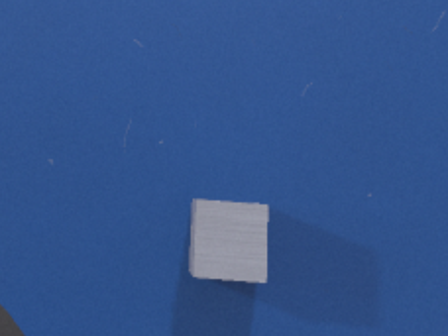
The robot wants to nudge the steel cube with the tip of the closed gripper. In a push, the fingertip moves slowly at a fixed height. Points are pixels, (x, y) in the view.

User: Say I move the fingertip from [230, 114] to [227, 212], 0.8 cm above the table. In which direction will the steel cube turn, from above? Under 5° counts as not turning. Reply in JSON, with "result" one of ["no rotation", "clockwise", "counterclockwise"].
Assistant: {"result": "no rotation"}
